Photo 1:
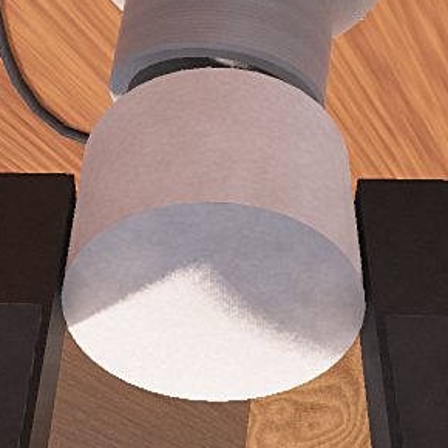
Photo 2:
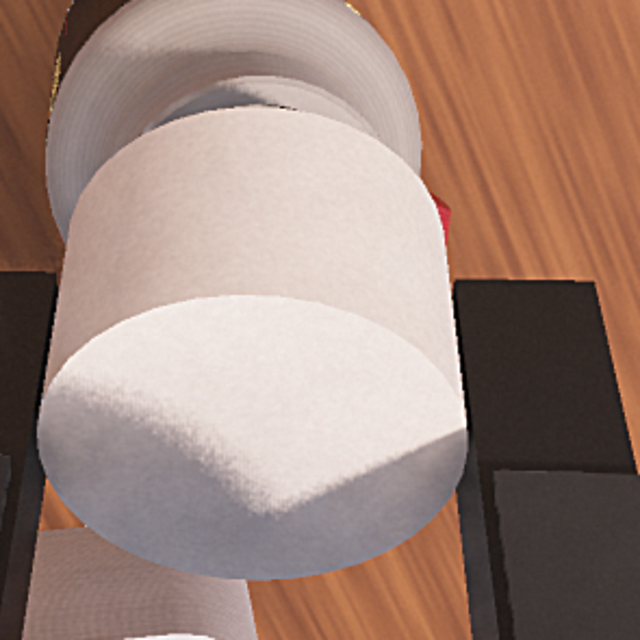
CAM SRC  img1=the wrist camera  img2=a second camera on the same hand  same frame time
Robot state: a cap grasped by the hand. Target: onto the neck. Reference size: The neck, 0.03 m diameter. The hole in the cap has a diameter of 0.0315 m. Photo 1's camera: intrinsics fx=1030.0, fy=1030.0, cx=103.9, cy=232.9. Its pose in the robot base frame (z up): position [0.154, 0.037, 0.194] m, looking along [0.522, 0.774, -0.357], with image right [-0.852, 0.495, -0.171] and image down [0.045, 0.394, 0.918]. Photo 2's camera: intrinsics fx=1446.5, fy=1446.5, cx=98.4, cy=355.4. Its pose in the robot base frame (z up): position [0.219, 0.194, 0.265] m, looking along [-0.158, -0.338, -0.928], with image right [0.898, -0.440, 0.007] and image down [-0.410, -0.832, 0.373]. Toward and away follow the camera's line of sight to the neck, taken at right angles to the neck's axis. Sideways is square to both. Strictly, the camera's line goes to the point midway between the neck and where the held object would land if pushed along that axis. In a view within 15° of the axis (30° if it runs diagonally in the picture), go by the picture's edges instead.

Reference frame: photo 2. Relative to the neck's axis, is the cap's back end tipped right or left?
left
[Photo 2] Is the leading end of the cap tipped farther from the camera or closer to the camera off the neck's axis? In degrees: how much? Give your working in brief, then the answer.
Leading end at (253, 259)
20 mm back along its center line: (249, 414)
If it were straight, that would be at (278, 335)
The difference has a component of 73.1 px farther from the camera
At about 10.97 px/mm, that's 73.1 / 10.97 = 6.7 mm
Its back end leans asin(6.7 / 20) = 20° that way, so its leading end points closer to the camera
Final answer: closer, 20 deg
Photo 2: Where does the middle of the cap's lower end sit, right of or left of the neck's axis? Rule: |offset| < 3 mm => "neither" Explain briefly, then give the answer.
Leading end at (253, 259), neck at (255, 224)
Gap along the axis ≈ 10.7 mm
Pushed straight on, it lands at (241, 227)
Its miss has a component of 13.7 px left
Scale that way ≈ 9.92 px/mm
Offset = 13.7 / 9.92 = 1.4 mm
Final answer: neither
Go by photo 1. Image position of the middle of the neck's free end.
(214, 104)
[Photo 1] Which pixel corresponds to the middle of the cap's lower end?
(213, 174)
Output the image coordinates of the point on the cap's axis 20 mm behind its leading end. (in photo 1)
(211, 284)
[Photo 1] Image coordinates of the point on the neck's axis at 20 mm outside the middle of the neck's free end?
(194, 237)
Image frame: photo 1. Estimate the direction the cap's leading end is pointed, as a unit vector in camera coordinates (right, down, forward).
[0.09, -0.71, 0.70]
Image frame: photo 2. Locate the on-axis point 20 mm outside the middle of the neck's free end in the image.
(279, 289)
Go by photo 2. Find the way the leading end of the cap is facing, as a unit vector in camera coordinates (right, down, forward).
[0.09, -0.71, 0.70]
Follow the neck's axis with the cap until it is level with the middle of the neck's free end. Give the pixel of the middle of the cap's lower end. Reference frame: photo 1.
(224, 104)
